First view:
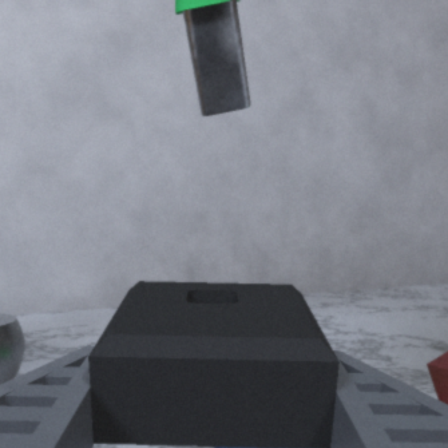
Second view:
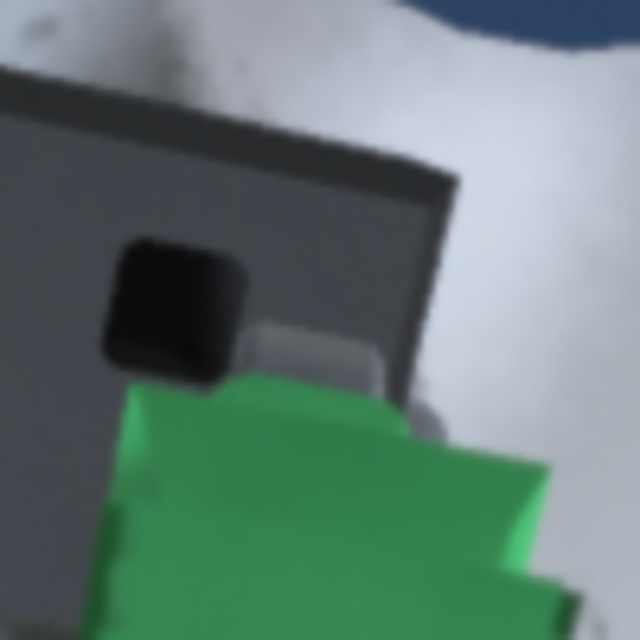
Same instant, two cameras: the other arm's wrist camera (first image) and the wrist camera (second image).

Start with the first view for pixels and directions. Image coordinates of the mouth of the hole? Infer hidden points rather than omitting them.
(212, 296)
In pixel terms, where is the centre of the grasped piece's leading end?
(225, 109)
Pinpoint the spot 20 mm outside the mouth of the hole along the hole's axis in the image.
(214, 179)
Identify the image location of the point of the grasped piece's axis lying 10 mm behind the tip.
(214, 39)
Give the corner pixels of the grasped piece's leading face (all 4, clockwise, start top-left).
(200, 112), (246, 102), (252, 107), (201, 117)
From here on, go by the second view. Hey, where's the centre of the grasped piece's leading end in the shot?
(300, 398)
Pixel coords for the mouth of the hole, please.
(174, 312)
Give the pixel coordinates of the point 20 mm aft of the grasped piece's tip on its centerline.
(296, 522)
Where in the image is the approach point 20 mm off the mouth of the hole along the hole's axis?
(234, 364)
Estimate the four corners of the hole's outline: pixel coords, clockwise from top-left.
(123, 232), (254, 259), (225, 390), (95, 365)
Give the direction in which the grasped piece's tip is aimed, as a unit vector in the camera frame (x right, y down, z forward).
[0.01, -0.37, 0.93]
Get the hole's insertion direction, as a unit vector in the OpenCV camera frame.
[-0.22, -0.26, 0.94]
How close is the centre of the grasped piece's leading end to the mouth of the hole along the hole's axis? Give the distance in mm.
30.7 mm
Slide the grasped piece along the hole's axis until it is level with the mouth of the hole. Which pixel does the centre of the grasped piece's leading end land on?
(197, 312)
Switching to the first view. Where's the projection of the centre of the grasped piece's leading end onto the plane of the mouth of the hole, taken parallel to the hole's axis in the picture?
(220, 296)
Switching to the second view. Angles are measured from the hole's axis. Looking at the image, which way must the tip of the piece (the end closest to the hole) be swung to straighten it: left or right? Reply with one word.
left
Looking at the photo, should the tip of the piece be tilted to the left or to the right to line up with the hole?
To the left.
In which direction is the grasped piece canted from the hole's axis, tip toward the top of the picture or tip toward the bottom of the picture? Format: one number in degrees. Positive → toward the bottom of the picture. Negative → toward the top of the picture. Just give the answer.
-6
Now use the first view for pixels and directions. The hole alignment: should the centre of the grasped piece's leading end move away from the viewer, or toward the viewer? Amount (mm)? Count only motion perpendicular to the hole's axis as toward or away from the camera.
0.3 mm toward
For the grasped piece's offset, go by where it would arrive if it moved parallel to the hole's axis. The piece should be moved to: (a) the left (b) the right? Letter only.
a
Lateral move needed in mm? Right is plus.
-1.5 mm
